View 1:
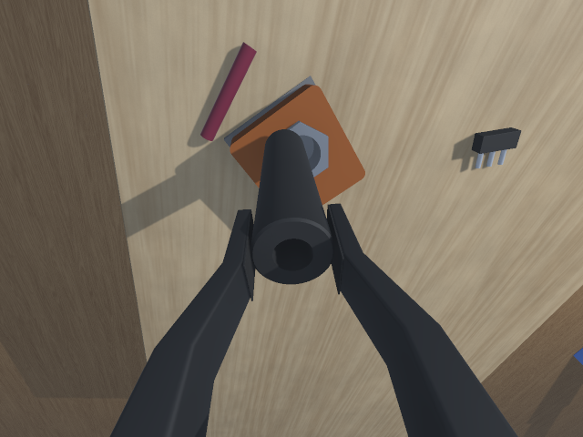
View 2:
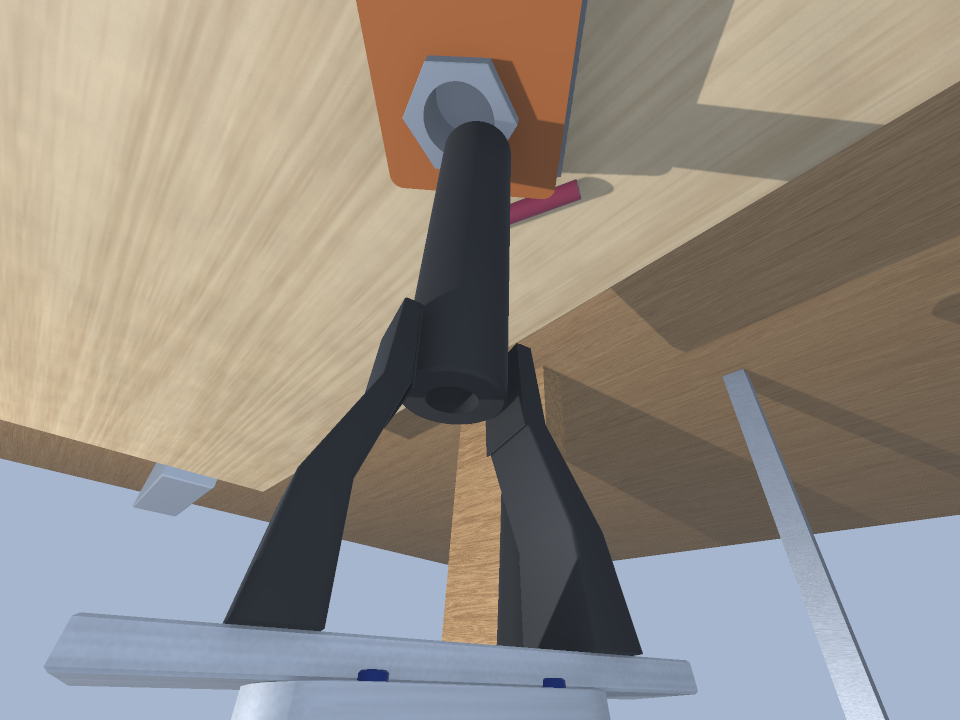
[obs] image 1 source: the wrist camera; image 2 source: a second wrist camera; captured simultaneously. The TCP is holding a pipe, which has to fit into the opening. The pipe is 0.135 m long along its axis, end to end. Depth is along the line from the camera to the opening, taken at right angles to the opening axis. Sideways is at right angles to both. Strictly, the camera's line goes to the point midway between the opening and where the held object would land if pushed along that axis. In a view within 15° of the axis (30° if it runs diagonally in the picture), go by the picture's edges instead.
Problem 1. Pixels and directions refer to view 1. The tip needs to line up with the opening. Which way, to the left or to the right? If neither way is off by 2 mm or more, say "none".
Right
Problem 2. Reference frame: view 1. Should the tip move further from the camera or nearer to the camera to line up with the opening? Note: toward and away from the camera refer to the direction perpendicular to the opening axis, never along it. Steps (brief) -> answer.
View 1: tip at (284, 149), opening at (301, 155)
View 2: tip at (477, 156), opening at (458, 122)
Let g be the gap along the axis, d the offset away from view 1's camera, and s the offset to the right in view 1
s ≈ -9.7 mm
In view 1 it looks -11.8 mm out along the axis: 0.32 g + 0.95 d + 0.06 s = -11.8
In view 2 it looks 8.7 mm out along the axis: 0.44 g - 0.83 d + 0.35 s = 8.7
Solving: g = 3.2 mm, d = -12.9 mm
Final answer: Further
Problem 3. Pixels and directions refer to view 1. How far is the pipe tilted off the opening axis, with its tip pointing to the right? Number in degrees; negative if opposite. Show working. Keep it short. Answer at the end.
Tip at (284, 149)
50 mm back along its center line: (286, 172)
If it were straight, that would be at (294, 168)
The difference has a component of 8.5 px to the left
At about 1.53 px/mm, that's 8.5 / 1.53 = 5.6 mm
Its rear end leans asin(5.6 / 50) = 6° that way, so its tip points to the right
Final answer: 6
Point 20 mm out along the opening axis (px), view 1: (306, 162)
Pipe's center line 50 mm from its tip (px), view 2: (470, 220)
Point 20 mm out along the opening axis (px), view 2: (449, 143)
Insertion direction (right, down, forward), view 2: [0.16, -0.79, 0.59]
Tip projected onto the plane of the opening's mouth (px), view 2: (478, 152)
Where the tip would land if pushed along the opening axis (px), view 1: (284, 148)
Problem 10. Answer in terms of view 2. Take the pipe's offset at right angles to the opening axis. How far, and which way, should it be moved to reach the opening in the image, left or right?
13.5 mm left
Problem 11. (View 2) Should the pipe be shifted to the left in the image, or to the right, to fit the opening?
It should be shifted to the left.
